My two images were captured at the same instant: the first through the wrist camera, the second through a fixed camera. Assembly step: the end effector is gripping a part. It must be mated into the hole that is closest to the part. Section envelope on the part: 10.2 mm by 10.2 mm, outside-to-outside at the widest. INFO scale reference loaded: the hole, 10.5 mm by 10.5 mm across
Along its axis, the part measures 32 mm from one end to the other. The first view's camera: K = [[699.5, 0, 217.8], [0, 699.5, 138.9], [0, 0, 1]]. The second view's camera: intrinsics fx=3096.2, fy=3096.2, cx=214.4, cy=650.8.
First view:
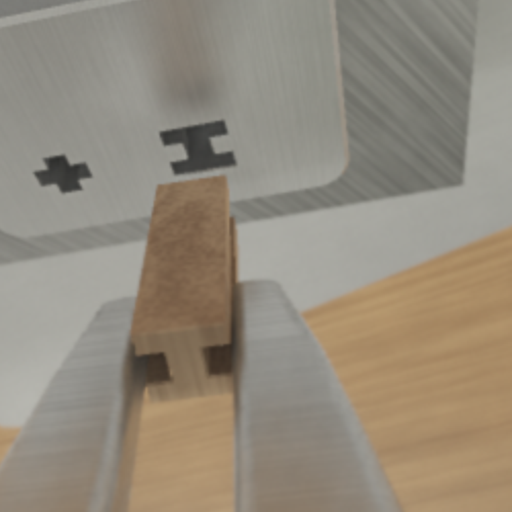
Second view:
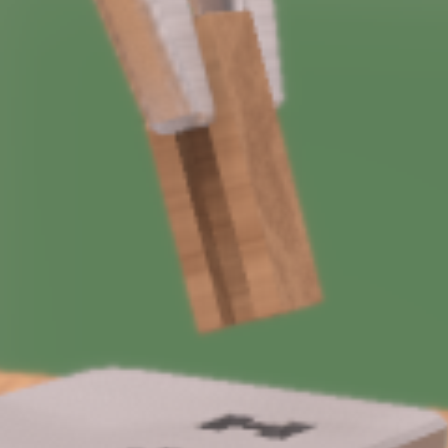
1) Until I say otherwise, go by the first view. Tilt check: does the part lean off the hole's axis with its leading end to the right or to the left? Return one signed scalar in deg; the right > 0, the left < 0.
4
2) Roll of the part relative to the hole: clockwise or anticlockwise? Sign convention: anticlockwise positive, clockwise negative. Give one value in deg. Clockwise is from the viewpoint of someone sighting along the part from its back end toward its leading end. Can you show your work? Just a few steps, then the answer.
Across its leading end, its midline runs from (164, 213) to (232, 203)
Matched to the hole, that would run from (164, 214) to (231, 202)
So it's rolled about 2° clockwise
=> -2
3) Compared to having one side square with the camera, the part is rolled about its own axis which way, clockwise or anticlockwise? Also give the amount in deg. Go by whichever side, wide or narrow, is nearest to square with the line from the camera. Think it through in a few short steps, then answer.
Across its leading end, its midline runs from (164, 213) to (232, 203)
Square to the camera, that would run from (163, 205) to (232, 210)
So it's rolled about 14° anticlockwise
=> 14° anticlockwise
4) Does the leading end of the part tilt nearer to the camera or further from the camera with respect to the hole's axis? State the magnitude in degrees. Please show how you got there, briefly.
If it were straight, the part would be seen about 51° from end-on
It's seen about 32° from end-on
Its back end leans 51 - 32 = 19° nearer to the camera, so its leading end points further from the camera
=> 19° further
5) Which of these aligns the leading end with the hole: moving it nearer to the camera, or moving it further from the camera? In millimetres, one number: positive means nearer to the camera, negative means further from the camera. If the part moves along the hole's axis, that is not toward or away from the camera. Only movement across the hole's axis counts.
0.4
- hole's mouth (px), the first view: (198, 149)
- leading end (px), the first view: (198, 208)
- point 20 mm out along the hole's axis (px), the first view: (204, 252)
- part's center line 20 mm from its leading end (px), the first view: (191, 294)
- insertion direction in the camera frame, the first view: [-0.06, -0.71, 0.70]
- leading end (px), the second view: (261, 318)
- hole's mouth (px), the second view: (255, 425)
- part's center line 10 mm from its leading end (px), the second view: (238, 226)
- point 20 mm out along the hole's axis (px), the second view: (266, 240)
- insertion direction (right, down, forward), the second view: [-0.06, 0.97, 0.25]
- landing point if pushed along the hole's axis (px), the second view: (255, 426)
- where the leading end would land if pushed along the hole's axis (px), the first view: (195, 151)
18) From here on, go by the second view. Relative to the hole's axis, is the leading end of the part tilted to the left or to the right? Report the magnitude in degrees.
18° right
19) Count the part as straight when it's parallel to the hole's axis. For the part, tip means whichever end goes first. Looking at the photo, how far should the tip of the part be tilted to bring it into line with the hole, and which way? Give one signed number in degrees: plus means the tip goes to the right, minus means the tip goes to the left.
-18°
